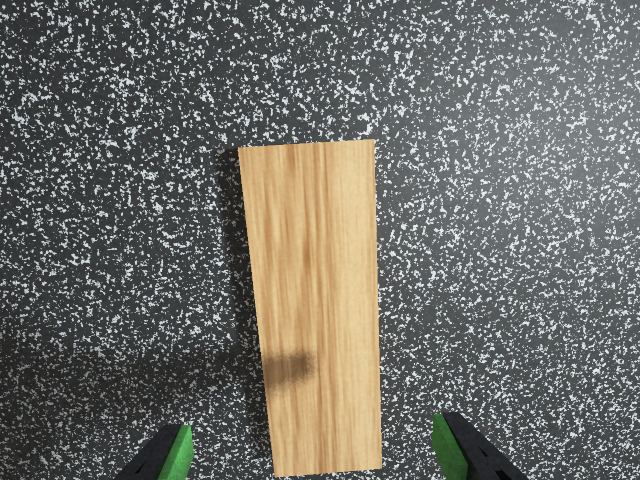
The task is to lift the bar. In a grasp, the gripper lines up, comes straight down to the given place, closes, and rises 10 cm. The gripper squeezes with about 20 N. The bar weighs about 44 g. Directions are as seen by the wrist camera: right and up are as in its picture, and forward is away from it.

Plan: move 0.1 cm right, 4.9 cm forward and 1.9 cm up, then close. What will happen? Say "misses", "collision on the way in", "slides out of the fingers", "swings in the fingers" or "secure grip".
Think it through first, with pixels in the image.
Open fingertips: (239, 322) and (396, 316)
Their height above the table: 0.4 cm
Way in: clear.
The fingers overlap it by 0.9 cm from their tips.
Width at the pads: 4.4 cm
Once gripped, the pads press on it head-on.
Weight: about 44 g
Center of mass: (318, 320), 0.2 cm horizontally from the middle of where it's gripped
The pads can hold that.
Answer: secure grip
